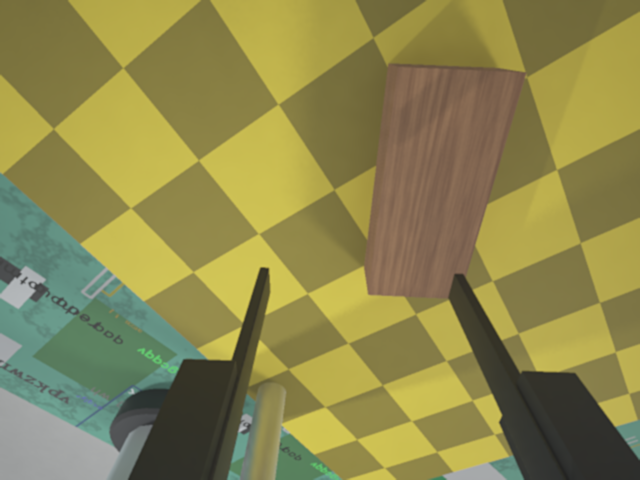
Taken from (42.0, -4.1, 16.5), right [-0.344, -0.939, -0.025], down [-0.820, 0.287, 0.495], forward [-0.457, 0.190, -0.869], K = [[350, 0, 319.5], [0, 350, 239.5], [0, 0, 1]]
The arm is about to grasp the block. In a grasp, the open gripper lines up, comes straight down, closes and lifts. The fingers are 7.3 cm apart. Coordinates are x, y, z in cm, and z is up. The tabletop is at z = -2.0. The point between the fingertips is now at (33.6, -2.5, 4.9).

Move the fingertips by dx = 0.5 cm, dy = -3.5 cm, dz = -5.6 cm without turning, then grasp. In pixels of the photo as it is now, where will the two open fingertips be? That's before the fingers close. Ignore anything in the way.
(344, 189) and (484, 194)

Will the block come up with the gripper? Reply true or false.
true
